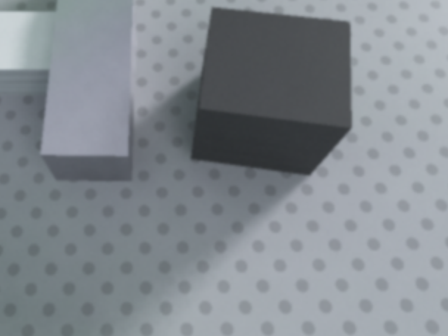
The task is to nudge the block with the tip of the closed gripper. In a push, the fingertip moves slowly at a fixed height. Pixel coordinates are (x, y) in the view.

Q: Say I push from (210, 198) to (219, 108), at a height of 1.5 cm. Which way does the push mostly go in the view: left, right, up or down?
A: up

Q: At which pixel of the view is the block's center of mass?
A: (263, 96)

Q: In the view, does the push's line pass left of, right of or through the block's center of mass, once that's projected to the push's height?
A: Left of it

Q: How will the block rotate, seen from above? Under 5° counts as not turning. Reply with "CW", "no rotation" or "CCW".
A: CW
